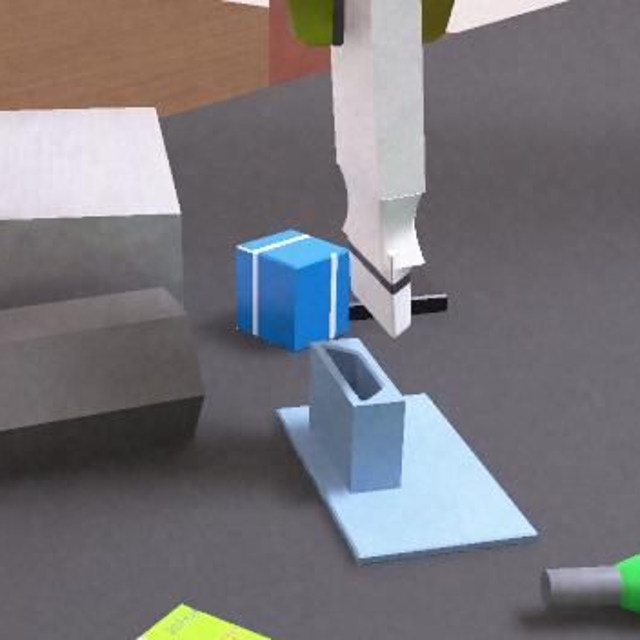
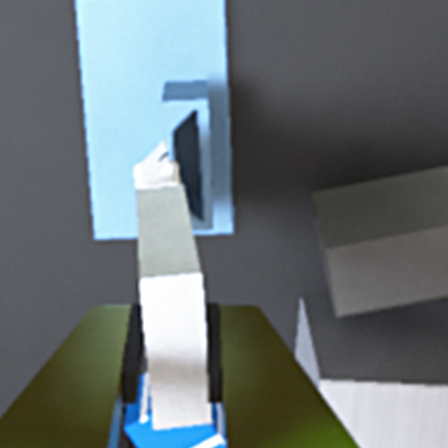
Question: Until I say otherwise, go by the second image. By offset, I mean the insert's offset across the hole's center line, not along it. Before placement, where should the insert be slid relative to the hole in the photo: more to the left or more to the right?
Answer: It should be slid more to the right.
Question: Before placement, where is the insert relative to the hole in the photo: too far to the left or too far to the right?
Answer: It's too far to the left.
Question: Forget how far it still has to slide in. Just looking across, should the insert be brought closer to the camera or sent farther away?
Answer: closer
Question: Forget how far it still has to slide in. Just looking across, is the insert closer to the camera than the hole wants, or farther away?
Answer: farther away
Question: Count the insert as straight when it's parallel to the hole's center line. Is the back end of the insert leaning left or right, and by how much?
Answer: Right, 5°
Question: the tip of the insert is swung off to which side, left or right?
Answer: left
